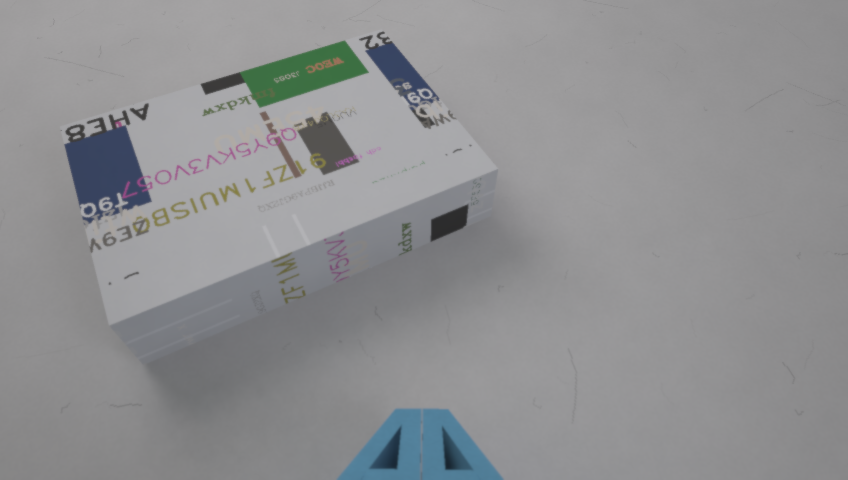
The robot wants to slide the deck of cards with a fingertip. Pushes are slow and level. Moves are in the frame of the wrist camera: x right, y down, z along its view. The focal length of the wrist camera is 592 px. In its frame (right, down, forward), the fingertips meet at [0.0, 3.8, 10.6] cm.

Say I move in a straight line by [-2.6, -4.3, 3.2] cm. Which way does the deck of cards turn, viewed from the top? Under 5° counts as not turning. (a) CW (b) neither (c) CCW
b

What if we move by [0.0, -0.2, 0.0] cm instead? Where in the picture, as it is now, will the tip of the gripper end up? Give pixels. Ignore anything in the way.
[421, 441]
